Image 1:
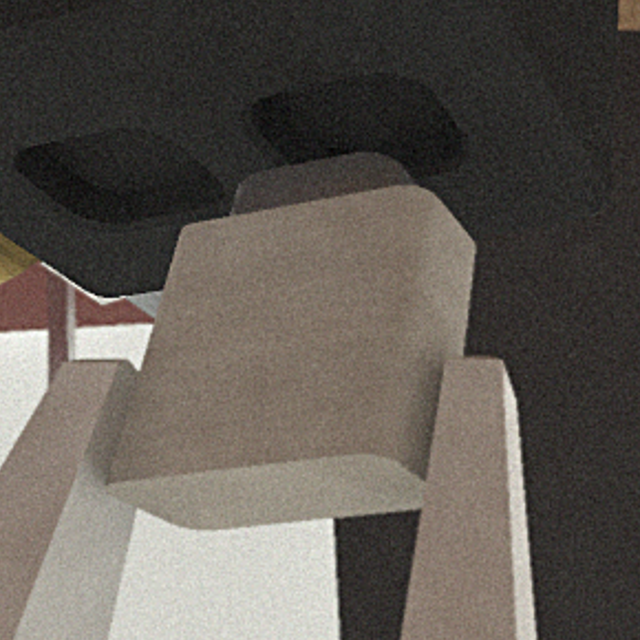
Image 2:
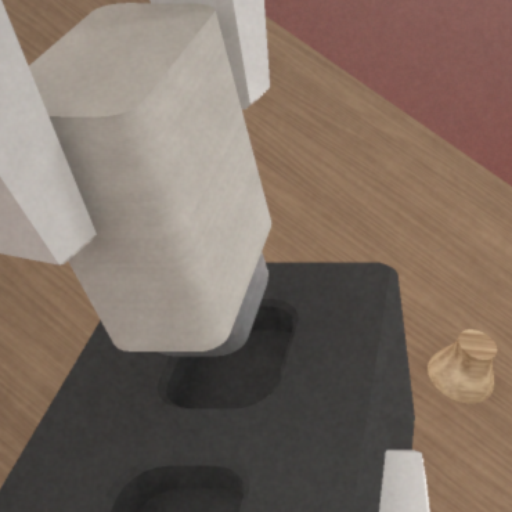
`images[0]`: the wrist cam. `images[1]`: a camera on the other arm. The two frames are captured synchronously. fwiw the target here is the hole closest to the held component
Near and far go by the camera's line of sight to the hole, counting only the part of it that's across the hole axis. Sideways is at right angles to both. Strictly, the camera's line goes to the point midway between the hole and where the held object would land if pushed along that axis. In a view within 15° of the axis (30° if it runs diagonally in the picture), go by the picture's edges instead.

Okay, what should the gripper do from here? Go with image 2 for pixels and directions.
It's lined up and straight, so guide it straight in.

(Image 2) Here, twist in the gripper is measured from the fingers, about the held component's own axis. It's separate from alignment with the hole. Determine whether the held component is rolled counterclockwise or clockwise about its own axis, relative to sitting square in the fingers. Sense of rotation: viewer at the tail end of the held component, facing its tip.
counterclockwise

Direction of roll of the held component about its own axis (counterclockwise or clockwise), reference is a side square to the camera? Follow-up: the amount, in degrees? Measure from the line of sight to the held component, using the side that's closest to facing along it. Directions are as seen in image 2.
clockwise, 28 degrees

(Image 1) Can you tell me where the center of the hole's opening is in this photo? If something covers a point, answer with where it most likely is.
[357, 136]

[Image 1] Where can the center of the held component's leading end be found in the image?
[339, 196]

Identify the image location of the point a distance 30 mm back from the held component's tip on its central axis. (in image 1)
[289, 436]

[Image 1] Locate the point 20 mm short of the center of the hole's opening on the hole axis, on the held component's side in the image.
[328, 277]

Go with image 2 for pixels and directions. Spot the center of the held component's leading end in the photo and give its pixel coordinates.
[213, 310]

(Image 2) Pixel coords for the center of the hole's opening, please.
[231, 349]

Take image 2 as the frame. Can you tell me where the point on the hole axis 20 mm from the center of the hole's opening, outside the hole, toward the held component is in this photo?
[190, 242]

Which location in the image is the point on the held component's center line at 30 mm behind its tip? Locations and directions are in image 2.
[136, 109]

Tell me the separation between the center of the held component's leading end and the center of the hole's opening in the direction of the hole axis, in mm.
8.7 mm

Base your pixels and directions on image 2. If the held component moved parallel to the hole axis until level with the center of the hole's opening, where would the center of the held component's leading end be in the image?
[230, 352]

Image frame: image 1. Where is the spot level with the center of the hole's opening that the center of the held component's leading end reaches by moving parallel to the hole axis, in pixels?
[351, 137]

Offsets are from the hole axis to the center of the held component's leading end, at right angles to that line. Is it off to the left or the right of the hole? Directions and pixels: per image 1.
left

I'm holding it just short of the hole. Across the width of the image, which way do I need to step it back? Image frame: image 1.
To the right.

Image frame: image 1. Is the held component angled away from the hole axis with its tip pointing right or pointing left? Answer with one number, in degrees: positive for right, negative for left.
0
